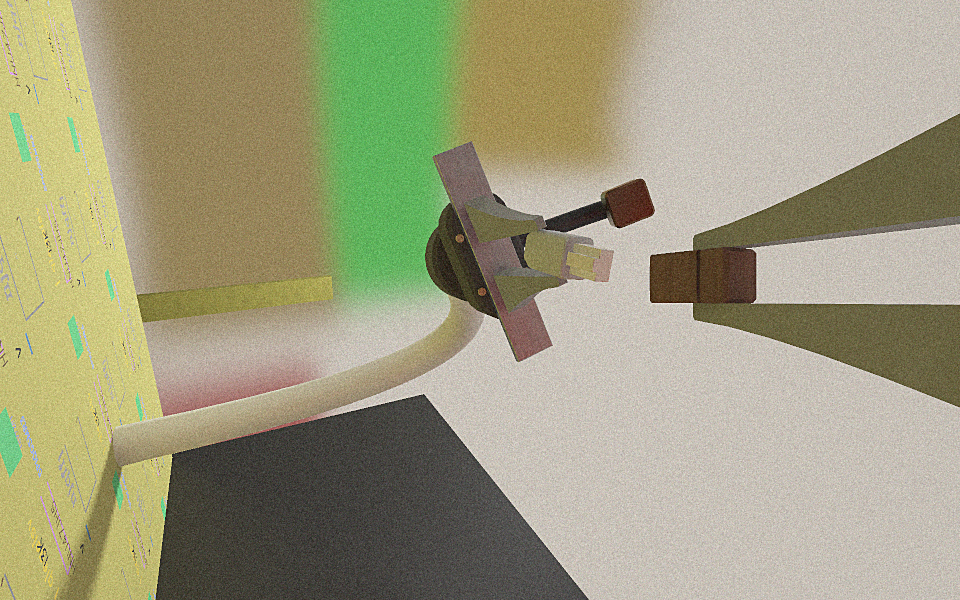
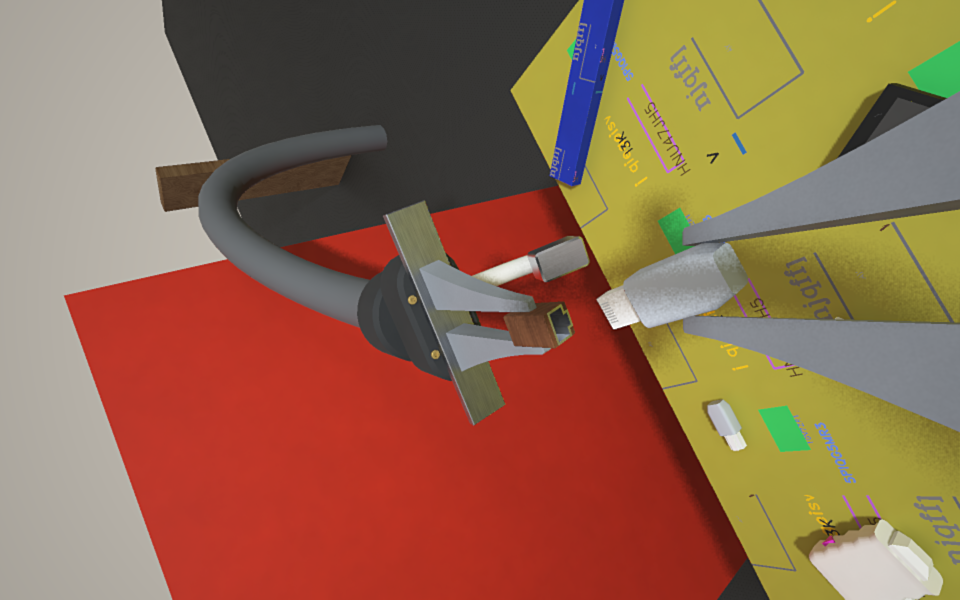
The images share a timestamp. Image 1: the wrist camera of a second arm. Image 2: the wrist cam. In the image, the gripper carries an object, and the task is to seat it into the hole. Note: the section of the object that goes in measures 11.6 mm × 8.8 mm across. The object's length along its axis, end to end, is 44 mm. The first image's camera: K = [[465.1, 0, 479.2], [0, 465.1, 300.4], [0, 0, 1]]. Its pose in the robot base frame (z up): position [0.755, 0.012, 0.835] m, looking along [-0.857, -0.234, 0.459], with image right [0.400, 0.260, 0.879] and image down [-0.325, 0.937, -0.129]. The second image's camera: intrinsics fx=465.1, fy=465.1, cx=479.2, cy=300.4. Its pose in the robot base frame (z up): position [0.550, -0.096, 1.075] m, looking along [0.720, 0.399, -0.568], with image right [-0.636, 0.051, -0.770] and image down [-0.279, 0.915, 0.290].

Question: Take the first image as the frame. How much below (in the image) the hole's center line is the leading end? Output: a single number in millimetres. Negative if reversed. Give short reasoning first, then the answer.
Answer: Leading end at [604, 266], hole at [664, 279]
Gap along the axis ≈ 26.6 mm
Pushed straight in, it lands at [667, 260]
Its miss has a component of 18.8 px up in the image
Scale that way ≈ 3.27 px/mm
Offset = 18.8 / 3.27 = 5.7 mm
Answer: -5.7
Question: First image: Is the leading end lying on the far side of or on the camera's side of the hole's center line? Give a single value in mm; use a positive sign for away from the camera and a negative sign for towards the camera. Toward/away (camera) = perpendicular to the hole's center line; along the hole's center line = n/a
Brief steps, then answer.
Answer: The first image: leading end at [604, 266], hole at [664, 279]
The second image: leading end at [610, 310], hole at [559, 324]
Let g be the gap along the axis, d the offset away from the first image's camera, and s the offset downward in the first image
s ≈ -5.8 mm
In the first image it looks 19.7 mm out along the axis: 0.77 g - 0.64 d - 0.02 s = 19.7
In the second image it looks -4.8 mm across the axis (down is positive): 0.36 d + 0.93 s = -4.8
Solving: g = 26.8 mm, d = 1.7 mm
Answer: 1.7
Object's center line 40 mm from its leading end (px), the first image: [540, 248]
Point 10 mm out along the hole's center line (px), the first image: [639, 280]
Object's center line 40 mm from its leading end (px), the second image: [717, 272]
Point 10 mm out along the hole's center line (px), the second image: [579, 324]
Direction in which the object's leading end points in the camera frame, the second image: [-0.49, 0.27, 0.83]
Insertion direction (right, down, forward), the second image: [-0.60, 0.04, 0.80]
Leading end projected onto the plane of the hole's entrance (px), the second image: [553, 312]
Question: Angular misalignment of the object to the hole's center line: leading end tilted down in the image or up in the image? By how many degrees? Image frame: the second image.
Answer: Down, 13°
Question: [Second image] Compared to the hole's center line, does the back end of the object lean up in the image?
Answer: Yes
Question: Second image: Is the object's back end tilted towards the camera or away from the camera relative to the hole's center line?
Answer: Towards
